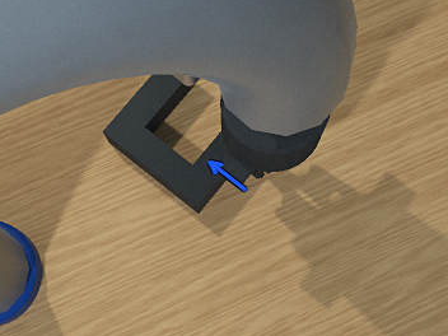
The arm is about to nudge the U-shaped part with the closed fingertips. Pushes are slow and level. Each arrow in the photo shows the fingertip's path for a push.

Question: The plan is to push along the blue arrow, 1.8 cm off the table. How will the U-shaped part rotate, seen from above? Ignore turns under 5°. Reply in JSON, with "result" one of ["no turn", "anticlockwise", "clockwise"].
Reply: {"result": "no turn"}
